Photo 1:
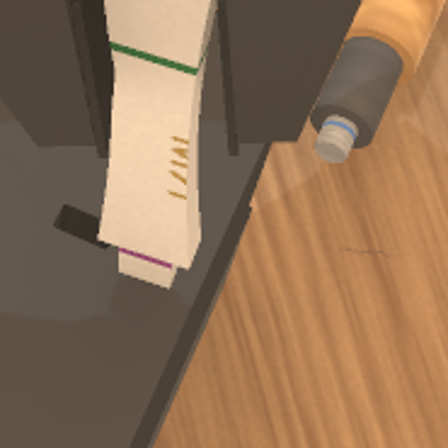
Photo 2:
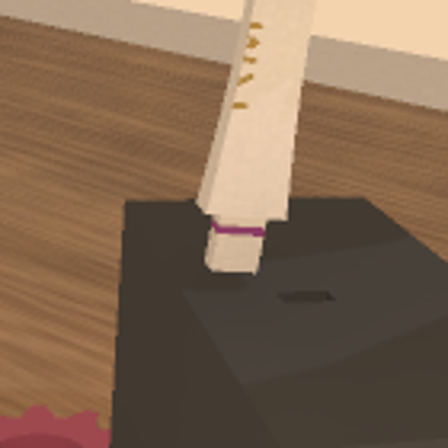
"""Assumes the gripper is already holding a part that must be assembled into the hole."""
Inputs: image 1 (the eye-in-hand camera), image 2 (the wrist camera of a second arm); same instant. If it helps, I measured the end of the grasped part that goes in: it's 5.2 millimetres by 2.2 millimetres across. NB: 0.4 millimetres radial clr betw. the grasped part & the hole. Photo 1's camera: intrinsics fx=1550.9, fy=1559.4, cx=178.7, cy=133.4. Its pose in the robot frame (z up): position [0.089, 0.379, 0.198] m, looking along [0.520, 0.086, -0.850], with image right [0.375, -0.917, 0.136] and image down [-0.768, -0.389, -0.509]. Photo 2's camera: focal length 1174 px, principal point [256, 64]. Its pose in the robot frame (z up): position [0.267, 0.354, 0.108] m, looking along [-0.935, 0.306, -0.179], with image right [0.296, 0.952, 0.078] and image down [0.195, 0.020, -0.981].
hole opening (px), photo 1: [85, 226]
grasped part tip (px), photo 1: [148, 271]
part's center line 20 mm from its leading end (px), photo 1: [153, 157]
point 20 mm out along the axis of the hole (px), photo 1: [104, 121]
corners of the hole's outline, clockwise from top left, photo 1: [64, 203], [118, 226], [106, 250], [52, 226]
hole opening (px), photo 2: [306, 296]
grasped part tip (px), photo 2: [230, 268]
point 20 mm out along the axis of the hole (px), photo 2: [323, 111]
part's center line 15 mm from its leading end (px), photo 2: [256, 130]
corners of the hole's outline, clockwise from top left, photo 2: [275, 292], [327, 290], [337, 300], [284, 303]
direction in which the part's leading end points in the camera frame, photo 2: [-0.18, 0.97, 0.15]
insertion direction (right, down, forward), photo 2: [-0.08, 0.98, 0.18]
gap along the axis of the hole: 2.3 mm
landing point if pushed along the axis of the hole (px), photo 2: [228, 289]
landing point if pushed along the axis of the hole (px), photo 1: [145, 282]
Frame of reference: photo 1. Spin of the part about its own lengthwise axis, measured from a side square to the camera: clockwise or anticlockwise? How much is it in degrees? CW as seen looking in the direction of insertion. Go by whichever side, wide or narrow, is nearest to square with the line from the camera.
18° clockwise
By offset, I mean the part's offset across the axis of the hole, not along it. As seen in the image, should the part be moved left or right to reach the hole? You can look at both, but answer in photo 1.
Left
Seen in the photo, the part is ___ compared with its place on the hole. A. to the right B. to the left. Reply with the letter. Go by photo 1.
A
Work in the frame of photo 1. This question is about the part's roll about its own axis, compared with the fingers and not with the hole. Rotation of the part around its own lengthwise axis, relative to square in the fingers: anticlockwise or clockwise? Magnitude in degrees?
18° clockwise
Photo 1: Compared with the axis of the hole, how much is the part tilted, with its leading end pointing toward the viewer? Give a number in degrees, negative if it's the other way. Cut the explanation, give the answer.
+2
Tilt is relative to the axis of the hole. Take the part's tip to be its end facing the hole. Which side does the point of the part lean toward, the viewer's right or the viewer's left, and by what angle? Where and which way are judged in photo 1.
The viewer's right, 6°
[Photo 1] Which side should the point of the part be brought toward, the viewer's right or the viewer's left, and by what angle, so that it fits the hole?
The viewer's left, 6°
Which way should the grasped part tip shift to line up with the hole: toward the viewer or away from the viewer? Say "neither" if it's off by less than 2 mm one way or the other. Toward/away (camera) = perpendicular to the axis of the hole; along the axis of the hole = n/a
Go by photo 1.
away
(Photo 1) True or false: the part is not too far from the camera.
True
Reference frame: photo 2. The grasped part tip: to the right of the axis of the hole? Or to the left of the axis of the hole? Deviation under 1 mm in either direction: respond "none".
left
